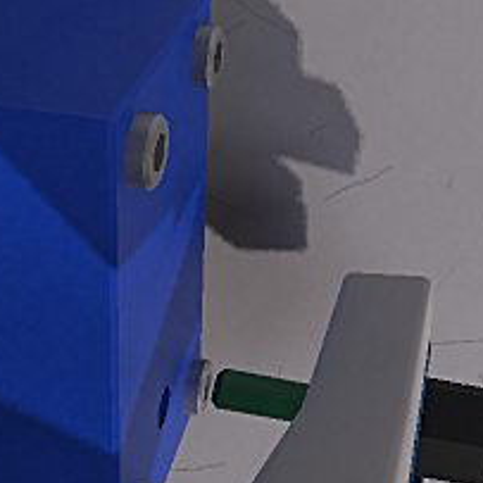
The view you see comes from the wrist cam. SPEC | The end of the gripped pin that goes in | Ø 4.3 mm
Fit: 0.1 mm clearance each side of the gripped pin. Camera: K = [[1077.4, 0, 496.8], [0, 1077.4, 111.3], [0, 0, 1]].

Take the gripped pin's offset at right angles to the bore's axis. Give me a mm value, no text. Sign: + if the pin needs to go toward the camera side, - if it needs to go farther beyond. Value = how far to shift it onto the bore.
-2.0

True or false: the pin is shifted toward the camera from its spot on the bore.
True

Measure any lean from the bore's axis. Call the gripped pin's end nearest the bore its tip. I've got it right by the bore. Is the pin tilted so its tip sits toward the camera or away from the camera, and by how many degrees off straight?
Tip toward the camera, 7°

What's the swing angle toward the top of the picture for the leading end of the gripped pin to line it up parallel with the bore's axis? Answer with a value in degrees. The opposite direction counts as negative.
-4

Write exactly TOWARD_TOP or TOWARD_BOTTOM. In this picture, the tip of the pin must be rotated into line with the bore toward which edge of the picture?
TOWARD_BOTTOM
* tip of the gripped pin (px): (214, 386)
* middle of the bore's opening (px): (163, 407)
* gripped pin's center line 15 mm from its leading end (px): (352, 412)
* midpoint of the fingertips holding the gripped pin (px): (387, 386)
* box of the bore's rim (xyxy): [157, 385, 169, 429]
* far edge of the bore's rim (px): (168, 407)
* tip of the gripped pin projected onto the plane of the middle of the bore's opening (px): (164, 381)
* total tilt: 8°
